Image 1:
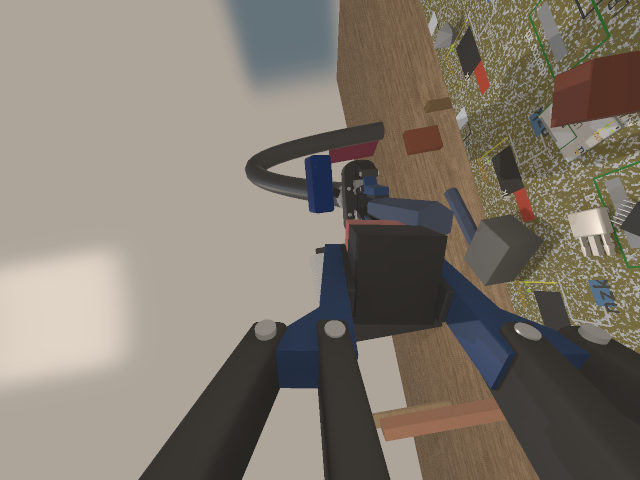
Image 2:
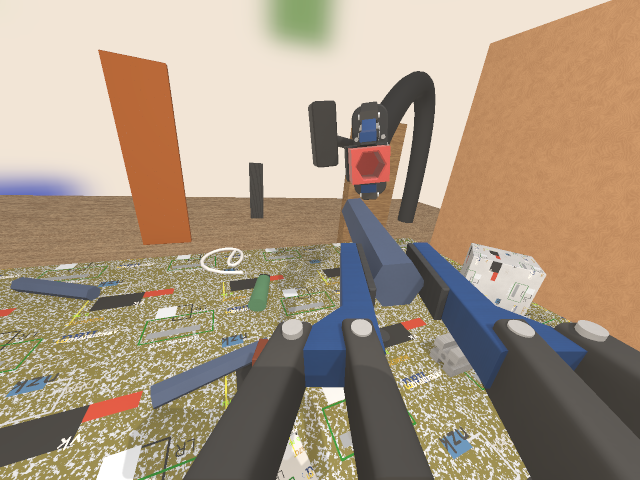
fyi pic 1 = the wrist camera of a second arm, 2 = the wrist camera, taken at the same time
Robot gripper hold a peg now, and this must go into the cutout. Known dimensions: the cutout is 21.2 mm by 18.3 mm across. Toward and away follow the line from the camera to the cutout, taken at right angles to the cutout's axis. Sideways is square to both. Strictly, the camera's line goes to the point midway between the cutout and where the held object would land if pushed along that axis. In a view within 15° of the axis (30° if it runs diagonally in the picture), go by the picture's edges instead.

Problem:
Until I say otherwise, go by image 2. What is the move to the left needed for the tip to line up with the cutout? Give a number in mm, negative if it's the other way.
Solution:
-10.1
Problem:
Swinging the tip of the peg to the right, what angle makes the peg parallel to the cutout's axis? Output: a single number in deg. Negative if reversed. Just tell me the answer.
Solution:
1
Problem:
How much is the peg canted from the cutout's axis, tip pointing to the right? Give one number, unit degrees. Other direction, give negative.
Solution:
-1
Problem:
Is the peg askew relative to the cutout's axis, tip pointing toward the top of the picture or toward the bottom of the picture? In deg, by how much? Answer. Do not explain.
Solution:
2° down
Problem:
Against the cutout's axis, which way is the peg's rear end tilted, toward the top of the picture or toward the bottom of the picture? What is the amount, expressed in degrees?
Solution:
2° up
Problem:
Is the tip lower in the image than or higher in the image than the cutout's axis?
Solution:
Lower
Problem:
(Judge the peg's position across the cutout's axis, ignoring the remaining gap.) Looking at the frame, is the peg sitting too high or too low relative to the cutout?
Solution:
Too low
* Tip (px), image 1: (434, 222)
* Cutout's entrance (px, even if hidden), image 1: (369, 247)
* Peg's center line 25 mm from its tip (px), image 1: (412, 216)
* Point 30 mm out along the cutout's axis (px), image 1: (359, 234)
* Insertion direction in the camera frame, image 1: [0.01, 0.24, -0.97]
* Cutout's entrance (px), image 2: (370, 166)
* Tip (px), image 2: (354, 209)
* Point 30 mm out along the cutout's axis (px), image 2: (380, 171)
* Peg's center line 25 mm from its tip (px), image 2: (359, 218)
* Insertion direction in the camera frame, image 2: [0.01, -0.42, 0.91]
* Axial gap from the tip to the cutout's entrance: 0.5 mm
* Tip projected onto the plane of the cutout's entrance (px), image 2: (354, 209)
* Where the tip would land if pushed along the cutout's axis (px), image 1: (435, 222)
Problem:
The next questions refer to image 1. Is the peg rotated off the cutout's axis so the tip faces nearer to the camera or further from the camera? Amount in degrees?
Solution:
1° further
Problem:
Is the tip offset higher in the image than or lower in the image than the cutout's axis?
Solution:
Higher
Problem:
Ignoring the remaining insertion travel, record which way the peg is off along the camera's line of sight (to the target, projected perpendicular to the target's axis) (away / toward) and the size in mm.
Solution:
Away, 21.0 mm
